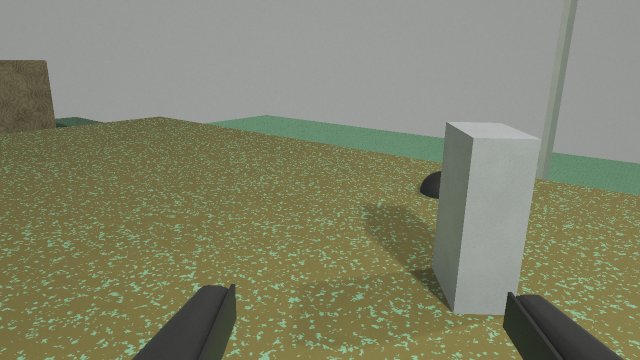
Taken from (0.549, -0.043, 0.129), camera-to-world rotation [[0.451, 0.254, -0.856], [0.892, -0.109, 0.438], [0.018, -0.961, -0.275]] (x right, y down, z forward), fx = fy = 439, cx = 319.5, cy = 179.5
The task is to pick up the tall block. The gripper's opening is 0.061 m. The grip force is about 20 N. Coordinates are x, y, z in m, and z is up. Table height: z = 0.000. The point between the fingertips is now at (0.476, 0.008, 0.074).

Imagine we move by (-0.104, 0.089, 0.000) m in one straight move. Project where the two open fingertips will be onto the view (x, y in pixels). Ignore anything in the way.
(346, 164) and (464, 166)

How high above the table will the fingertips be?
0.074 m

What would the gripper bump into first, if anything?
The tall block

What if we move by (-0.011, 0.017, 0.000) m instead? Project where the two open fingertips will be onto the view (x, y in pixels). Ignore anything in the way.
(286, 267) and (517, 273)

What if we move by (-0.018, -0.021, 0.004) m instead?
(130, 268) and (384, 275)
